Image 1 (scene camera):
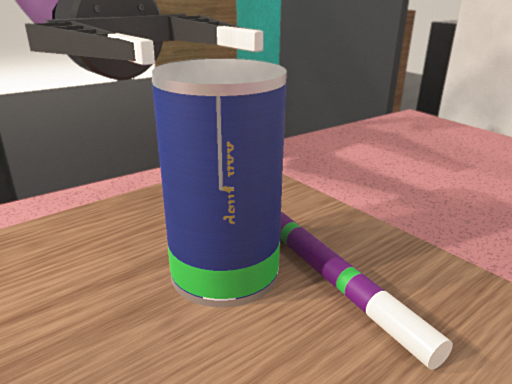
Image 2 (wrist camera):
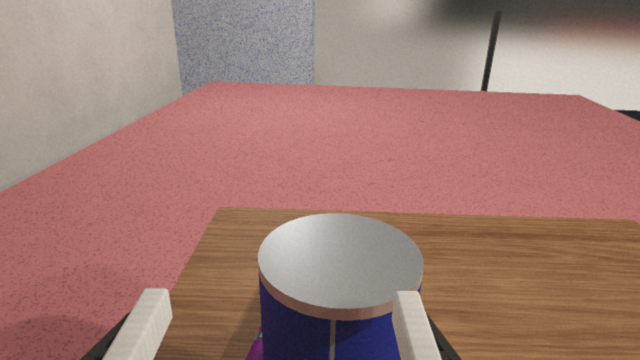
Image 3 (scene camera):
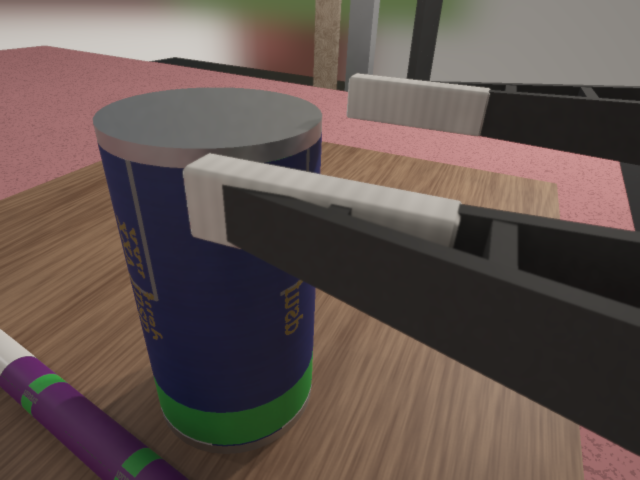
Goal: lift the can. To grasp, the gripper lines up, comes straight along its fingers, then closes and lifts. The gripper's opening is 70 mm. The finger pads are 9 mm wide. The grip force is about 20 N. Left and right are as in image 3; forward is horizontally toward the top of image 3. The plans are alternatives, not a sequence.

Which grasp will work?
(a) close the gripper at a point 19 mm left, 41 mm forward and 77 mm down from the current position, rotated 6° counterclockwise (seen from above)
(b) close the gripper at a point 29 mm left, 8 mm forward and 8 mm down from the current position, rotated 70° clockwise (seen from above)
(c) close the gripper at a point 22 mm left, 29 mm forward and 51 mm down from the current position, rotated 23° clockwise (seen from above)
(c)

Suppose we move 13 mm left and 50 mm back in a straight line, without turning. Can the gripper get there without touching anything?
Yes.
